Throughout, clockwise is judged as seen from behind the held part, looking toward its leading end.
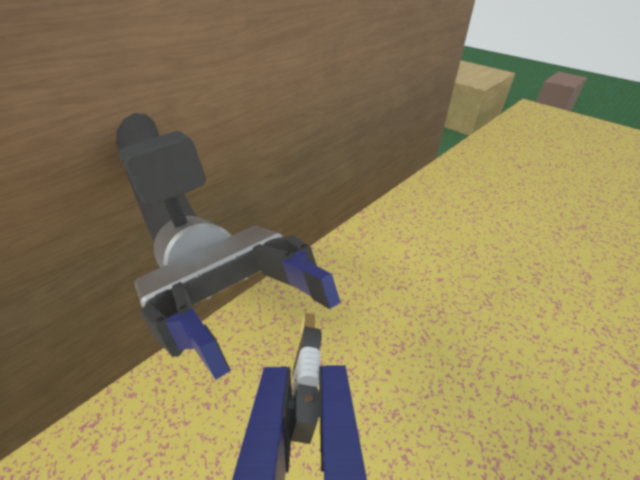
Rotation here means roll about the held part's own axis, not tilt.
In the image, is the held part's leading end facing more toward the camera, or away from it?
away
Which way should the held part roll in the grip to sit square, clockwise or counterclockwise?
counterclockwise
